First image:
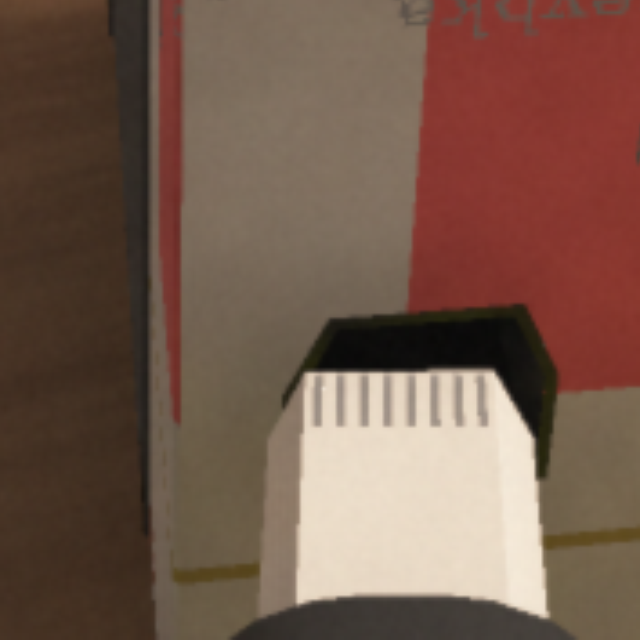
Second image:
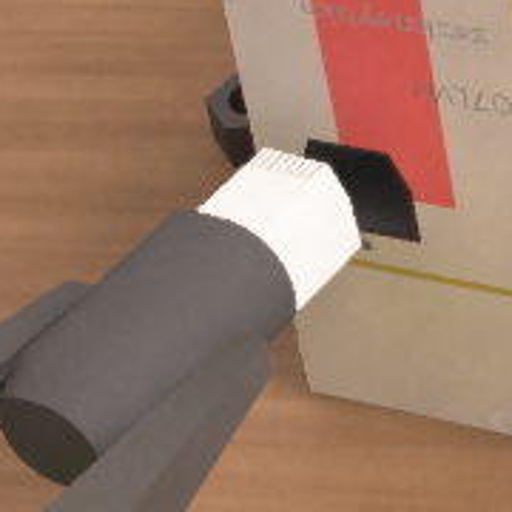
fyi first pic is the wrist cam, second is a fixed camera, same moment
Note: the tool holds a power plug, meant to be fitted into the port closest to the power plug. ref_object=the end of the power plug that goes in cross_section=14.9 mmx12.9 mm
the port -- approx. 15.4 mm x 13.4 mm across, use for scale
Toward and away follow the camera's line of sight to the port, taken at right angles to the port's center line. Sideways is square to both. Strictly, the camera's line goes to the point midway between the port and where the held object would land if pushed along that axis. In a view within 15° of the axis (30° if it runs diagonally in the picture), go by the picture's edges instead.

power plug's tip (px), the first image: (400, 450)
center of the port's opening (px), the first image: (420, 402)
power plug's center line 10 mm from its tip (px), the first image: (402, 608)
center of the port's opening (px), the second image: (356, 189)
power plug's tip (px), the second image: (307, 193)
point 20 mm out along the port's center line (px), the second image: (283, 287)
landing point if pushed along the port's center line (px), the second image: (333, 159)
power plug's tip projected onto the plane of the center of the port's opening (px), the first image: (380, 351)
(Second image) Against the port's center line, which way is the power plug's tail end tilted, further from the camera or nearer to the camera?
further
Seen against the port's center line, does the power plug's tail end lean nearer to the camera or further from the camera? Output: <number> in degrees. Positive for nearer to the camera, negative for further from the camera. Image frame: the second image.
-5
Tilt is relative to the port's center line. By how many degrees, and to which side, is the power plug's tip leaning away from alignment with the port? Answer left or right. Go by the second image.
7 degrees, right
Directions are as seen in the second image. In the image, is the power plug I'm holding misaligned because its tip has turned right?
Yes
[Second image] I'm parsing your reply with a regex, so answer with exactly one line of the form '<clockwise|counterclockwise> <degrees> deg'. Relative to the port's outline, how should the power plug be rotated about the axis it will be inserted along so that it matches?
clockwise 4 deg
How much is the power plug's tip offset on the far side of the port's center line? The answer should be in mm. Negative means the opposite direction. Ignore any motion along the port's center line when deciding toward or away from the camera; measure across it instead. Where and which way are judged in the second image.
-2
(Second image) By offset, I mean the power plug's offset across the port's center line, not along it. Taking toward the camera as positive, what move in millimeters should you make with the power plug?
-2 mm
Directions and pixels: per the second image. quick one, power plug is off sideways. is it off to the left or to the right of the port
to the left
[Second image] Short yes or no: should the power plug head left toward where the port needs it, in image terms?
No
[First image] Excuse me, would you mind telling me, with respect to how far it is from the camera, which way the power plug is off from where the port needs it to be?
Too near the camera
